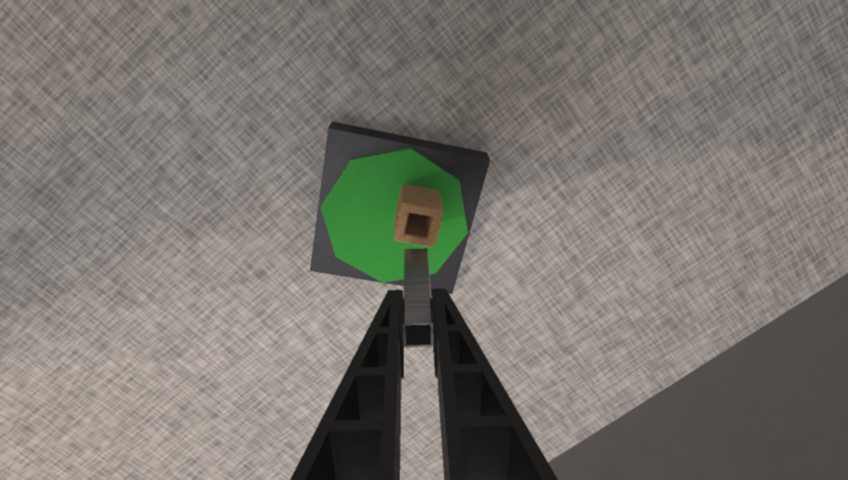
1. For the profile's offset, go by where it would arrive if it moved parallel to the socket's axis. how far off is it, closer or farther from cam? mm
farther, 9.8 mm
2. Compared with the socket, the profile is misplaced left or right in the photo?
Left
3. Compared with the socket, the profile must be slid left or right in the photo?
Right
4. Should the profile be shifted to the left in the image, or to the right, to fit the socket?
It should be shifted to the right.
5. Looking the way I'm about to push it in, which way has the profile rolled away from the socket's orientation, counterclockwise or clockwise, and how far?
Counterclockwise, 13°.
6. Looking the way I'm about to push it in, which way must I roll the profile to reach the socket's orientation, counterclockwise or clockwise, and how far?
Clockwise, 13°.
